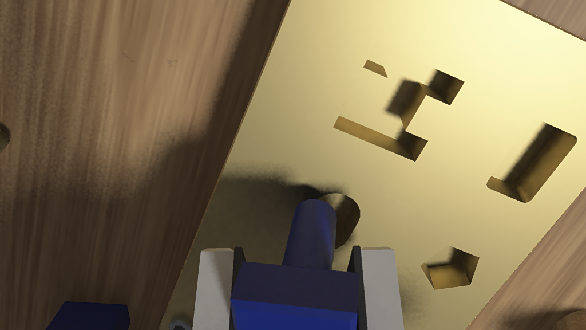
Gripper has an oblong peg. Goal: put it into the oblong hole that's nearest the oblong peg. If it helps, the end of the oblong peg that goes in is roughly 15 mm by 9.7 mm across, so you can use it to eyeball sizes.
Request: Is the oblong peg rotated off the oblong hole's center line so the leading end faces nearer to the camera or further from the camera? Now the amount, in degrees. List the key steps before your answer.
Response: If it were straight, the oblong peg would be seen about 35° from end-on
It's seen about 42° from end-on
Its rear end leans 42 - 35 = 7° further from the camera, so its leading end points nearer to the camera
Final answer: 7° nearer
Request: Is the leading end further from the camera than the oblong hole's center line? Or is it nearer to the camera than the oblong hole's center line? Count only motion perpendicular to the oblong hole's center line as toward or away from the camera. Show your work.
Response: Leading end at (315, 224), oblong hole at (330, 222)
Gap along the axis ≈ 5.0 mm
Pushed straight in, it lands at (315, 212)
Its miss has a component of 10.0 px nearer to the camera
Scale that way ≈ 3.47 px/mm
Offset = 10.0 / 3.47 = 2.9 mm
Final answer: nearer
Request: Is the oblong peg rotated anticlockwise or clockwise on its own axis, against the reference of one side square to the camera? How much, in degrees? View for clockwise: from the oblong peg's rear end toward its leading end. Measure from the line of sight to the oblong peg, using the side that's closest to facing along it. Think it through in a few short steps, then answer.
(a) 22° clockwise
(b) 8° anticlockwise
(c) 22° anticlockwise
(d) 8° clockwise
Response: Across its leading end, its midline runs from (294, 223) to (336, 226)
Square to the camera, that would run from (294, 220) to (336, 228)
So it's rolled about 8° anticlockwise
Final answer: b
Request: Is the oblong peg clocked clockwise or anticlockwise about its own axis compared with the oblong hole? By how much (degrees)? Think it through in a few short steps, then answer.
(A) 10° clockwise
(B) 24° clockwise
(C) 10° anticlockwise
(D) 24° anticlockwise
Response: Across its leading end, its midline runs from (294, 223) to (336, 226)
Matched to the oblong hole, that would run from (296, 216) to (334, 232)
So it's rolled about 24° anticlockwise
Final answer: D
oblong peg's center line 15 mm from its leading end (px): (306, 274)
